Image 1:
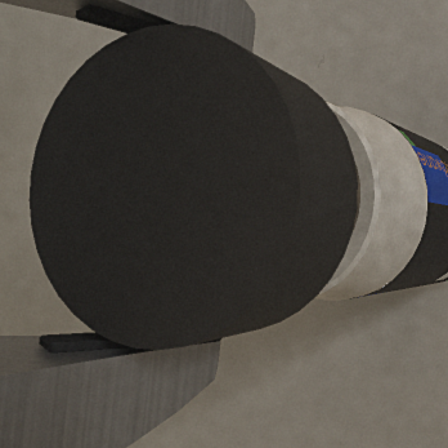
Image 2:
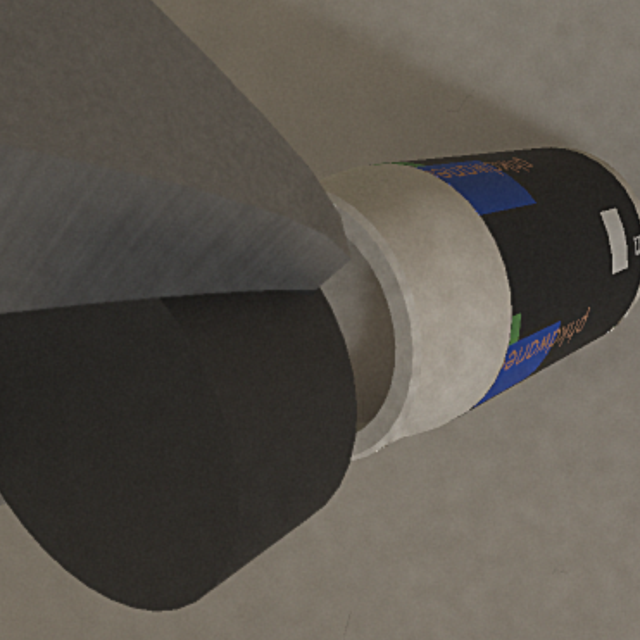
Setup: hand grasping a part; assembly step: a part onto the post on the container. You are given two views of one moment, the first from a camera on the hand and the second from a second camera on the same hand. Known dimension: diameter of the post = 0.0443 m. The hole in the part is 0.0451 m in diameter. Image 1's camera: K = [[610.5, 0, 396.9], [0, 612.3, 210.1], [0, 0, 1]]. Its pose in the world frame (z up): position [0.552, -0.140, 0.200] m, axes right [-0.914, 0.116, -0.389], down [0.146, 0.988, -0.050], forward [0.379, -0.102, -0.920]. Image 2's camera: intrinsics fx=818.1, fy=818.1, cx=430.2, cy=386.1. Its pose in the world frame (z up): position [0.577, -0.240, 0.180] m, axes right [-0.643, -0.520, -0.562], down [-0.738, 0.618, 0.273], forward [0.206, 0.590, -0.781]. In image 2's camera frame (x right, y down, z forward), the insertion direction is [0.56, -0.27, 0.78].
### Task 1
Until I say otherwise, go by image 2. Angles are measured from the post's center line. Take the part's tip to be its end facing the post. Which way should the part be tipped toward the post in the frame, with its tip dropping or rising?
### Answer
dropping
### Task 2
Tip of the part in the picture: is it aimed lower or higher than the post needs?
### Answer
higher
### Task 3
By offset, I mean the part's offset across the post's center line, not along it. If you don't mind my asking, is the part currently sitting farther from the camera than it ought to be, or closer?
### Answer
farther
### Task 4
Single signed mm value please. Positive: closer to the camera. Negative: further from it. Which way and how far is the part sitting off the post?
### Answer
-0.9
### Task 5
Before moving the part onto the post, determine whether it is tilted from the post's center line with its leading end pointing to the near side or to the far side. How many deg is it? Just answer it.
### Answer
2.5° to the far side
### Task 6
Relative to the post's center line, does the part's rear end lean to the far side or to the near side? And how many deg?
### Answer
2.5° to the near side
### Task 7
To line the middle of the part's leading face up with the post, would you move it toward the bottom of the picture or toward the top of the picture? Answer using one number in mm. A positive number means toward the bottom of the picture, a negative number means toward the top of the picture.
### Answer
-1.2
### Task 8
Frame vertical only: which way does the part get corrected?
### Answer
Toward the top
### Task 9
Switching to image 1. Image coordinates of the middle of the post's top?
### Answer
[284, 196]
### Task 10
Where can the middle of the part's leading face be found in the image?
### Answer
[234, 196]
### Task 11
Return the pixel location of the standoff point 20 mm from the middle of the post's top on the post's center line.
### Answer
[224, 189]
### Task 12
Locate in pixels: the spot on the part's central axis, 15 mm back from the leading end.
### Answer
[182, 189]
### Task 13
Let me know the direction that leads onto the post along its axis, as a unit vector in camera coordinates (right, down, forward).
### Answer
[0.39, 0.05, 0.92]
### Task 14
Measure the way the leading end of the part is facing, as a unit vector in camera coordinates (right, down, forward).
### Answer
[0.31, 0.06, 0.95]
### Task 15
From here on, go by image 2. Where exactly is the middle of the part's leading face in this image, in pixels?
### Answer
[212, 368]
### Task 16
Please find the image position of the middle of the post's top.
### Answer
[301, 330]
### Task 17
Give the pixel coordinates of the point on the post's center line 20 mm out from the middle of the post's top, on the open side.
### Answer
[201, 362]
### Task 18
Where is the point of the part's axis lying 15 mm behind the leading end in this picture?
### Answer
[125, 406]
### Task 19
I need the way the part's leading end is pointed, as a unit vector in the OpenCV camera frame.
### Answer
[0.50, -0.33, 0.80]
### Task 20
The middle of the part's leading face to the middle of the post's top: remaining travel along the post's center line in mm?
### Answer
18.0 mm
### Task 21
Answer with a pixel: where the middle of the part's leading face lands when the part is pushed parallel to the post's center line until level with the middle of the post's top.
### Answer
[300, 339]
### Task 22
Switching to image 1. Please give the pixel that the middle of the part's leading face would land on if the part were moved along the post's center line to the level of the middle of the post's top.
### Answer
[287, 202]
